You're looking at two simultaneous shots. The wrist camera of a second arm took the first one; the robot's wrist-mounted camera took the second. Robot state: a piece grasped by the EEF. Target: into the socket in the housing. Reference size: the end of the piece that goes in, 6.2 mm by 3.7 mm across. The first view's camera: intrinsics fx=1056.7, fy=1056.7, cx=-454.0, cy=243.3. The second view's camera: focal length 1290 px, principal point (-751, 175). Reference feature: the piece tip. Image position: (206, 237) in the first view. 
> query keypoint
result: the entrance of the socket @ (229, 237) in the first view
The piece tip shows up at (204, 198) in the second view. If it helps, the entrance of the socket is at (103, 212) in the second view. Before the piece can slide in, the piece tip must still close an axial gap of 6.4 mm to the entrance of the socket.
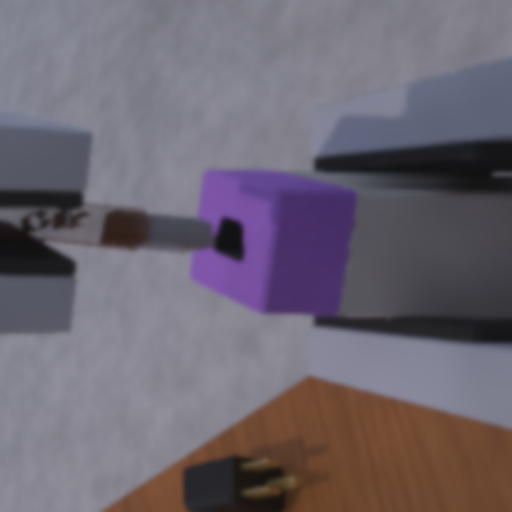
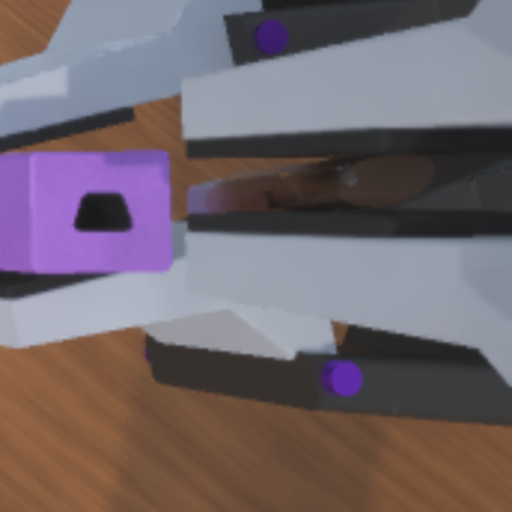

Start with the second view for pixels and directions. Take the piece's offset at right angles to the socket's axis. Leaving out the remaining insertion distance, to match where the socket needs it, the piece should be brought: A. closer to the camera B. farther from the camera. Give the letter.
A
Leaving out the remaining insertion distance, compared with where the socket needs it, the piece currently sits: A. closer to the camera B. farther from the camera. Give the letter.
B
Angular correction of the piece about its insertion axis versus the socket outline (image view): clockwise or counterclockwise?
clockwise
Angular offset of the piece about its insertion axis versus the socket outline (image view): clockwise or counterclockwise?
counterclockwise
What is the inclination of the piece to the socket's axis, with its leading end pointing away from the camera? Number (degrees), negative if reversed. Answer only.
8
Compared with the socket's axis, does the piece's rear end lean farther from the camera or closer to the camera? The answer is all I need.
closer
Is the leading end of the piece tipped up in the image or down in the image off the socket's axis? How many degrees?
4° down
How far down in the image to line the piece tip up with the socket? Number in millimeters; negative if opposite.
1.6
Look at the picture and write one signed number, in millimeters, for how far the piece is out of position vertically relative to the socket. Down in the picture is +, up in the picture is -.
-1.6 mm
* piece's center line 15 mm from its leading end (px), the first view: (64, 222)
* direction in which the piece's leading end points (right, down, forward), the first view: [0.97, 0.12, -0.21]
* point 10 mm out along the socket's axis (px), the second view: (163, 213)
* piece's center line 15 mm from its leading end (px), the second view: (294, 189)
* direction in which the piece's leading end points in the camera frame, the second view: [0.12, 0.08, 0.99]
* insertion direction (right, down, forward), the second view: [-0.02, 0.02, 1.00]
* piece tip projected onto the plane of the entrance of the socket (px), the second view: (164, 198)
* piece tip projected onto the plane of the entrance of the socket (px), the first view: (266, 238)
